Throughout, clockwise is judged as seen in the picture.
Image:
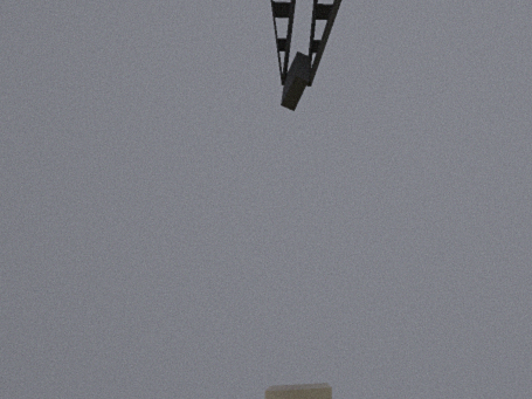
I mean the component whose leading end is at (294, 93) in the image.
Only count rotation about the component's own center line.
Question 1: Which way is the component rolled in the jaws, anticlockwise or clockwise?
Clockwise
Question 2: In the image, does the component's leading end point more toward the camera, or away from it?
Toward
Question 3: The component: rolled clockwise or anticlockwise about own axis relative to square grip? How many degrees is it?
23° clockwise
